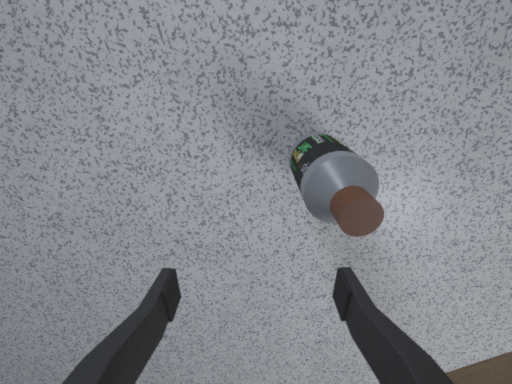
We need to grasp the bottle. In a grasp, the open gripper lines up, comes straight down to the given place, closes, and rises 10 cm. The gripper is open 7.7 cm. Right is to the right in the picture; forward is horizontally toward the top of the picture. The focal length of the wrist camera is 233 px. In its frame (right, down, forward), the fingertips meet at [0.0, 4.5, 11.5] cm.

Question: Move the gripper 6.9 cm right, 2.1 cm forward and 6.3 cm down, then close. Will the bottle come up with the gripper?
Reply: Yes

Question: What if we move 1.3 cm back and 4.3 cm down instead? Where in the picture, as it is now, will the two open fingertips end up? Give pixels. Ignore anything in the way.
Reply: [200, 247] and [312, 247]

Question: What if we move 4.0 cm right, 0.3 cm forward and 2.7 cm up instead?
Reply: [261, 332] and [462, 331]

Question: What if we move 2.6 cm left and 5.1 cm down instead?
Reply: [162, 224] and [273, 224]

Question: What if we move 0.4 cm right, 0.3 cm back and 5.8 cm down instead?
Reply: [209, 223] and [315, 223]

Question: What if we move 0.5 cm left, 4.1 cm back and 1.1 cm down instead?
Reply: [184, 318] and [310, 317]

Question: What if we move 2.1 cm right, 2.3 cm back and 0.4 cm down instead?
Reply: [225, 307] and [364, 306]

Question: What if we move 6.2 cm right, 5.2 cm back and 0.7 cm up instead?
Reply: [298, 361] and [435, 360]
